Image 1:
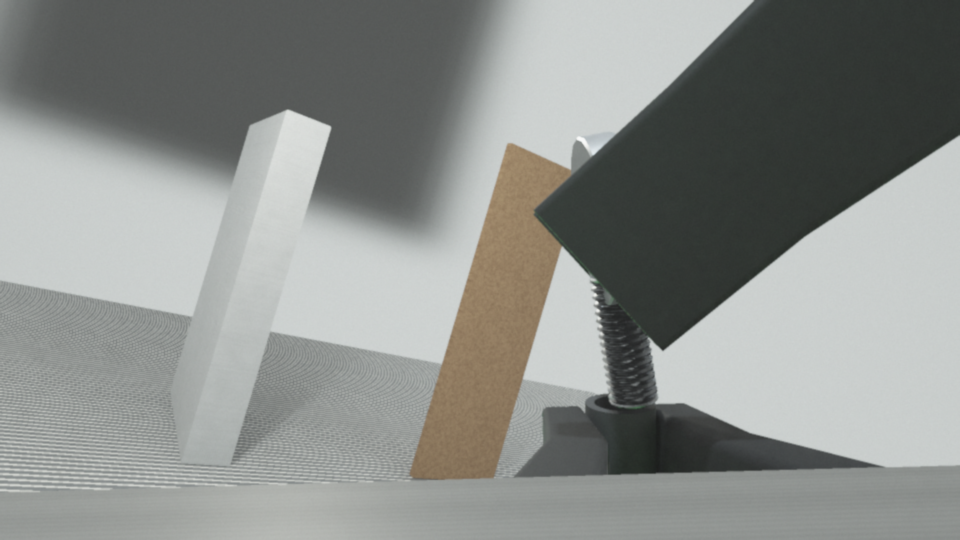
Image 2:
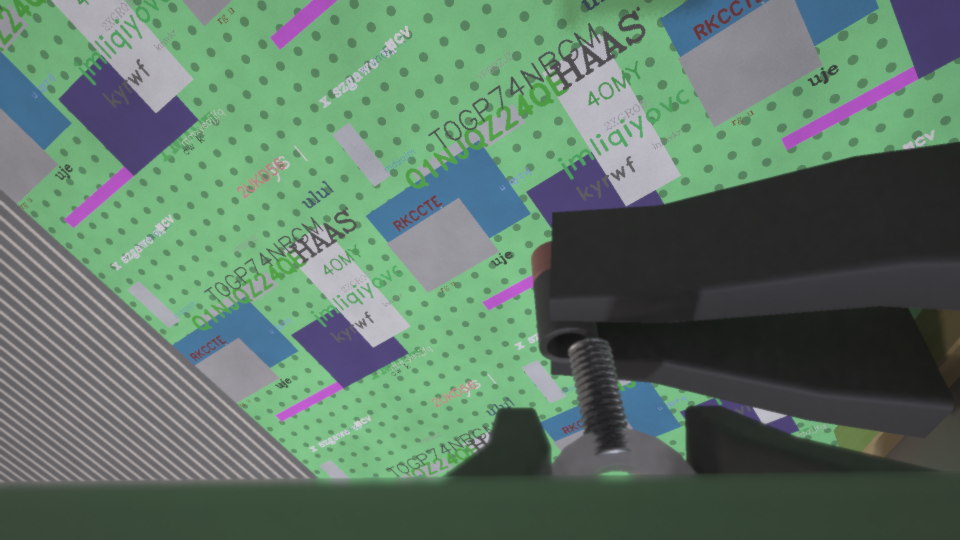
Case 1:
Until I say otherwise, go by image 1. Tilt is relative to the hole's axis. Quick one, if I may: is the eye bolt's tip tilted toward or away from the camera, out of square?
Away
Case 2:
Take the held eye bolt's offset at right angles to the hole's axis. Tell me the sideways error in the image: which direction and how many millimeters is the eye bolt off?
Right, 2.2 mm
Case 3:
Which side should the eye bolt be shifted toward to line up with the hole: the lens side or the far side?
the far side
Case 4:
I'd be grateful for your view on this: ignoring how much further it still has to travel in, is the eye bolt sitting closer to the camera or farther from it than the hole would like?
closer
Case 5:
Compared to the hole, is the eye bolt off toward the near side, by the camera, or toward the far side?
Toward the near side, 3.1 mm.
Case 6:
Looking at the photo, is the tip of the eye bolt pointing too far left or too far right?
It's pointing too far right.
